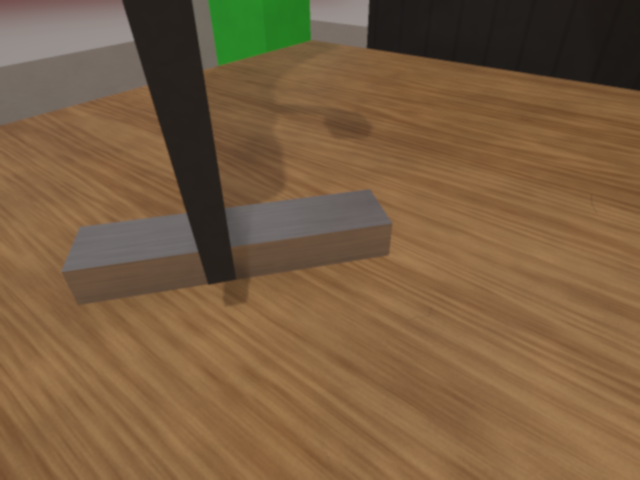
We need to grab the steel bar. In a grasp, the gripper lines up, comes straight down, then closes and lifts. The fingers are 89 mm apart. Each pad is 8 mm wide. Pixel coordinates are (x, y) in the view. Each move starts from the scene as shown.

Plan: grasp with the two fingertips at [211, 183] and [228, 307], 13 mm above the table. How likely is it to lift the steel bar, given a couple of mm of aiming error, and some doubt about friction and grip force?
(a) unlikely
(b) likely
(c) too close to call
b

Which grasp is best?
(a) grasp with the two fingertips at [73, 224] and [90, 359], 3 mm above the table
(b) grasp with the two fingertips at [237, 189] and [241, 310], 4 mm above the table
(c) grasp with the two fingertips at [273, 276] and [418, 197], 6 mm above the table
(b)

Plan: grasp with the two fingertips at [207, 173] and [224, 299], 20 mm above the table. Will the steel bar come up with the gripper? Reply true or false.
false
